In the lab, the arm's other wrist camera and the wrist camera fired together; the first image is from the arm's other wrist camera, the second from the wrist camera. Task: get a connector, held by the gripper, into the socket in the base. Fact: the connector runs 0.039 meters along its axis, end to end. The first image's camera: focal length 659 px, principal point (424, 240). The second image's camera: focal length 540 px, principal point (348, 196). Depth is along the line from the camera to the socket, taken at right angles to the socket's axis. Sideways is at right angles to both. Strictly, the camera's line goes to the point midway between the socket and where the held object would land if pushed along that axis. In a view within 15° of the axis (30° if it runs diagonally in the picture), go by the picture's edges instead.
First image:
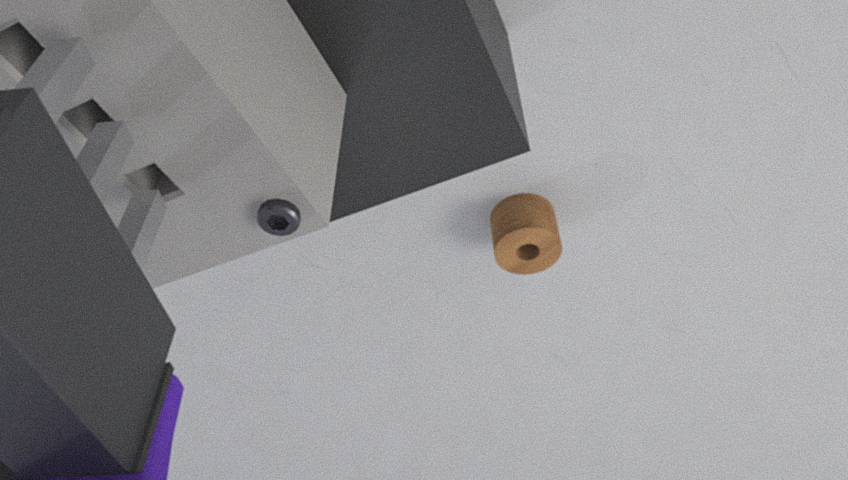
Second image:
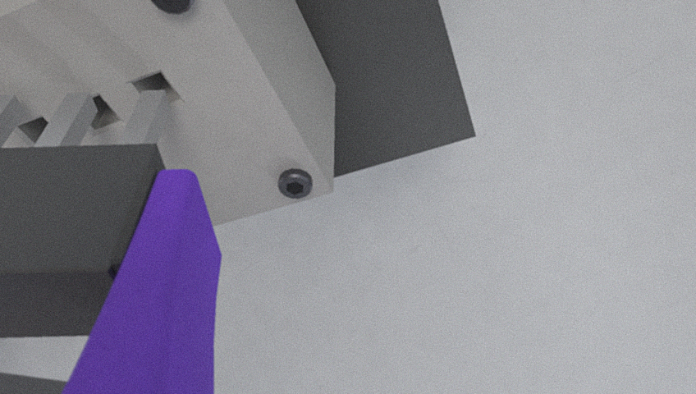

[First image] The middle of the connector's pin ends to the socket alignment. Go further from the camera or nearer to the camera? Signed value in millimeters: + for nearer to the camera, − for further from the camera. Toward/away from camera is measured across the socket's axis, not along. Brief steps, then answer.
The first image: leading end at (116, 132), socket at (90, 124)
The second image: leading end at (82, 102), socket at (95, 115)
Let g be the gap along the axis, d the offset away from the first image's camera, and s the offset to the right in the first image
s ≈ 3.2 mm
In the first image it looks -0.7 mm out along the axis: 0.68 g + 0.73 d - 0.02 s = -0.7
In the second image it looks -2.6 mm across the axis (right is positive): 1.0 d + 0.09 s = -2.6
Solving: g = 2.2 mm, d = -2.9 mm
Answer: -2.9

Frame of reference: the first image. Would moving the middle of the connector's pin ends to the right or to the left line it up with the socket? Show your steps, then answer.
Leading end at (116, 132), socket at (90, 124)
Gap along the axis ≈ 2.2 mm
Pushed straight in, it lands at (121, 123)
Its miss has a component of 26.2 px to the right
Scale that way ≈ 8.24 px/mm
Offset = 26.2 / 8.24 = 3.2 mm
Answer: Left

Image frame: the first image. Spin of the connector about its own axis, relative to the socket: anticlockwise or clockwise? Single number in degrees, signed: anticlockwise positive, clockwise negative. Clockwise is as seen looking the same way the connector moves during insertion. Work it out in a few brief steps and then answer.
Across its leading end, its midline runs from (103, 133) to (129, 131)
Matched to the socket, that would run from (105, 137) to (126, 128)
So it's rolled about 19° clockwise
Answer: -19
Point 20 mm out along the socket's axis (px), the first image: (29, 226)
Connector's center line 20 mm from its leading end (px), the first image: (58, 238)
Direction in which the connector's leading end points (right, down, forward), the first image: [-0.01, -0.71, 0.70]
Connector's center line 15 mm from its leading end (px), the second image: (46, 164)
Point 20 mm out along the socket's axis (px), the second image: (50, 199)
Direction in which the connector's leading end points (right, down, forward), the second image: [-0.01, -0.71, 0.70]
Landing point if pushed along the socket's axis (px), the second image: (87, 94)
